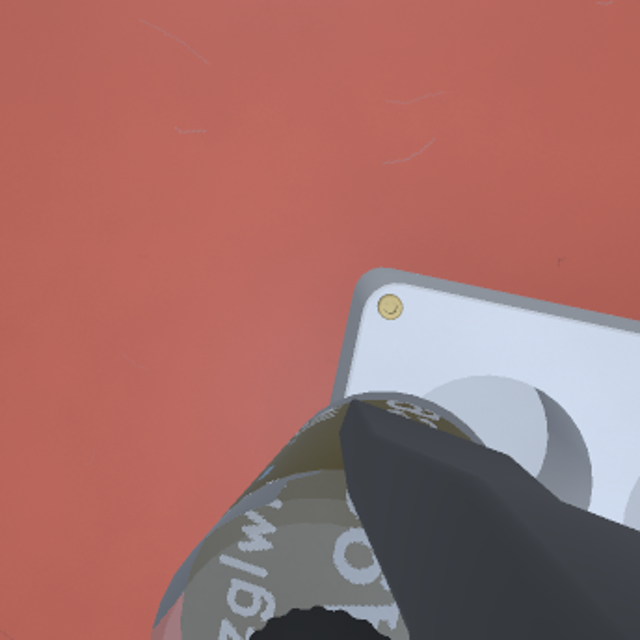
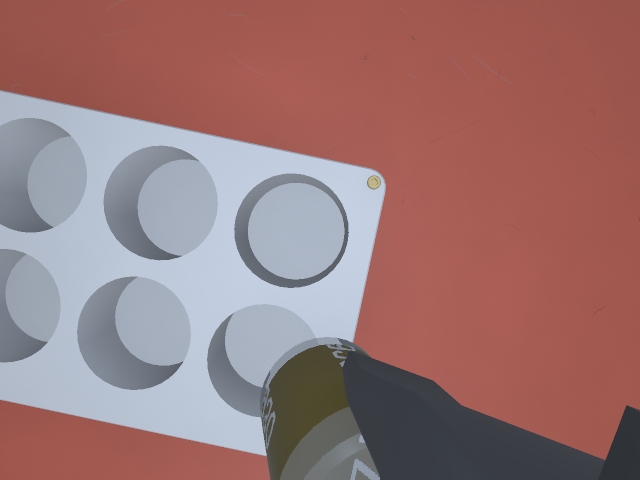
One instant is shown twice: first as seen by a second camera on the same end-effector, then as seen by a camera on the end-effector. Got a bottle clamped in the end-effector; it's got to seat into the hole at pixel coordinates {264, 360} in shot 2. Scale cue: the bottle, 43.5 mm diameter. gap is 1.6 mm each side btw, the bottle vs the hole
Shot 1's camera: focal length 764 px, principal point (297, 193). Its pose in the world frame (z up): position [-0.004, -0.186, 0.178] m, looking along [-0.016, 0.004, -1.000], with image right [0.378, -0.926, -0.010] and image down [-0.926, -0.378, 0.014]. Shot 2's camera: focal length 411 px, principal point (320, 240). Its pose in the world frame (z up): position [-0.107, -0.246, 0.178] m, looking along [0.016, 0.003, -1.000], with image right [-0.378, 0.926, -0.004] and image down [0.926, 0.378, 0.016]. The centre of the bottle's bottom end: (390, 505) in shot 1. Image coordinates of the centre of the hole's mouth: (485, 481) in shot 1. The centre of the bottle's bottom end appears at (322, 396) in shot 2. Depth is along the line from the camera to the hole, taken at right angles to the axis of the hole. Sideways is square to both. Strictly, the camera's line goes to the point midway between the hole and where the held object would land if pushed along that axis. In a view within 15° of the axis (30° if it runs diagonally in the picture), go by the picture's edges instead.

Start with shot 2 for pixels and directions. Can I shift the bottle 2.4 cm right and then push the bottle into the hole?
Not yet. That move goes the wrong way. Swing the bottle's rear end 13° left, pivoting on its leading end. Shift the bottle 2.4 cm left. Then slide it straight in.
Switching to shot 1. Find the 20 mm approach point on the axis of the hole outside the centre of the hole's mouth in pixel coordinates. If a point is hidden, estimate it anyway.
(510, 521)
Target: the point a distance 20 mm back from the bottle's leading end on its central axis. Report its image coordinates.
(376, 549)
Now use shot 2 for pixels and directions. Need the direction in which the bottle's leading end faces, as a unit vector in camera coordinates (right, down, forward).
[-0.21, -0.07, 0.97]
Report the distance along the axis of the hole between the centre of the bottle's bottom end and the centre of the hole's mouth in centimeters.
2.4 cm
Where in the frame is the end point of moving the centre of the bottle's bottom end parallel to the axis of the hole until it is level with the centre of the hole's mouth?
(322, 372)
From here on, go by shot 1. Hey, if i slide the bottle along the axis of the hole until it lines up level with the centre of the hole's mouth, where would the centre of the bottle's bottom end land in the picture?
(377, 458)
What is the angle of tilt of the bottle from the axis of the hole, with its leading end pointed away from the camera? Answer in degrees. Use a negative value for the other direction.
8
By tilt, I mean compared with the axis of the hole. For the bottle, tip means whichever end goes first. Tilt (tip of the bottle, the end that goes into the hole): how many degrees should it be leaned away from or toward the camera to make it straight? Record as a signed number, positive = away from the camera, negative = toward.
-8°
